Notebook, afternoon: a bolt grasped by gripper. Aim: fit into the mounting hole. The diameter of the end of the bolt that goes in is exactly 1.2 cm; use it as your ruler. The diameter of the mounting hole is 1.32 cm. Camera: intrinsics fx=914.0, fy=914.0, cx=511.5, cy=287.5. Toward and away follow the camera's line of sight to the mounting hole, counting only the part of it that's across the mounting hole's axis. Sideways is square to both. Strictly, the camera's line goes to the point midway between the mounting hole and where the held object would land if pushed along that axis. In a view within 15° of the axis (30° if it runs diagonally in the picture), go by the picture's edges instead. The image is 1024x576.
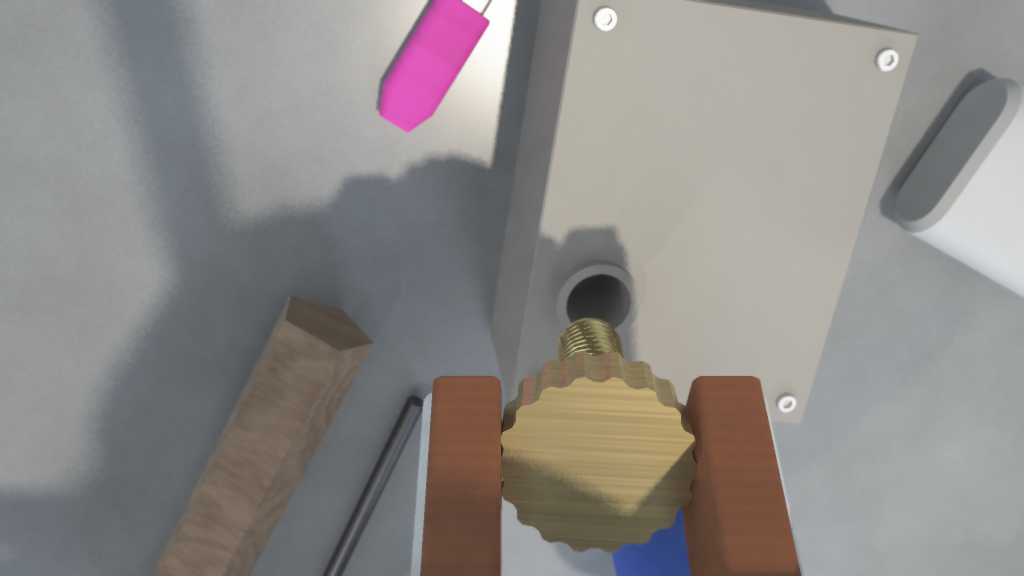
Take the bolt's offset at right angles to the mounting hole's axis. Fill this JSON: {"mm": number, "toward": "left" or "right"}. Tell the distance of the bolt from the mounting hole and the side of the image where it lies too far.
{"mm": 5.2, "toward": "left"}
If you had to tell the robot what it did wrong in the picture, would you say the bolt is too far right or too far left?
I'd say it's too far left.
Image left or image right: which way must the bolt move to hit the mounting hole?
Image right
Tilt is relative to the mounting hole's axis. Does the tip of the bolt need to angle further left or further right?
Further left
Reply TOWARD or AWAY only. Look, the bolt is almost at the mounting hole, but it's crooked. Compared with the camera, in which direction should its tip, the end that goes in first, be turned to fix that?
TOWARD
